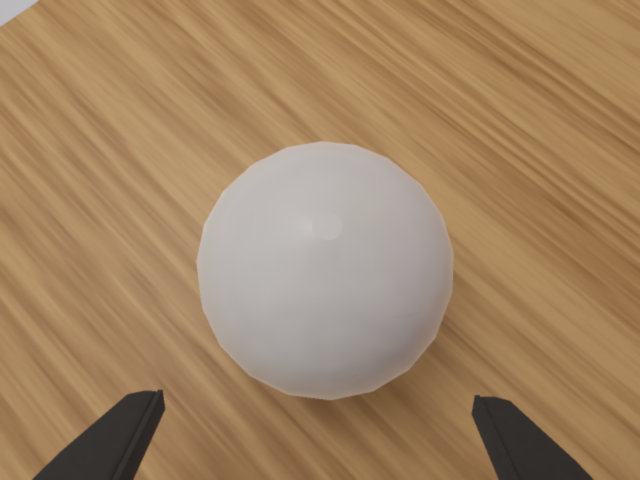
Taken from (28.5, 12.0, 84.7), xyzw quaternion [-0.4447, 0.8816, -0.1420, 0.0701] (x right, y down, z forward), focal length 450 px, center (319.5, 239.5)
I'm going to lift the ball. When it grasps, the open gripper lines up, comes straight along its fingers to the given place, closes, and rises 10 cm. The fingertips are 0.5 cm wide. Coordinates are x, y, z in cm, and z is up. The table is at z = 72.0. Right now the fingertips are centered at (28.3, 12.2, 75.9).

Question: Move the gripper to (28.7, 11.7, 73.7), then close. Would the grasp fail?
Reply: Yes
